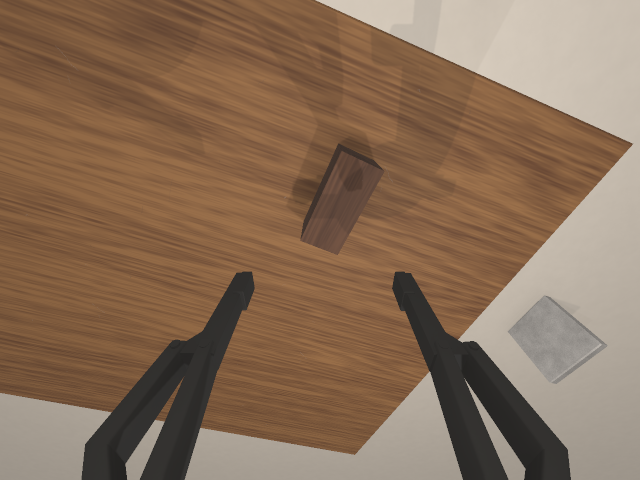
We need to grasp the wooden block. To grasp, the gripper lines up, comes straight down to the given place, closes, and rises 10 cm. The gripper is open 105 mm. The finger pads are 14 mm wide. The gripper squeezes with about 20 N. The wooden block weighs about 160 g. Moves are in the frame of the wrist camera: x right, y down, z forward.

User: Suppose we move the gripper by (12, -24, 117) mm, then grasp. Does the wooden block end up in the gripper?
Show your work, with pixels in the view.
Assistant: Open fingertips: (289, 245) and (374, 245)
Their height above the table: 35 mm
Way in: clear.
The fingers overlap it by 20 mm from their tips.
They only catch its edge, so the first finger pushes it aside.
Answer: No.
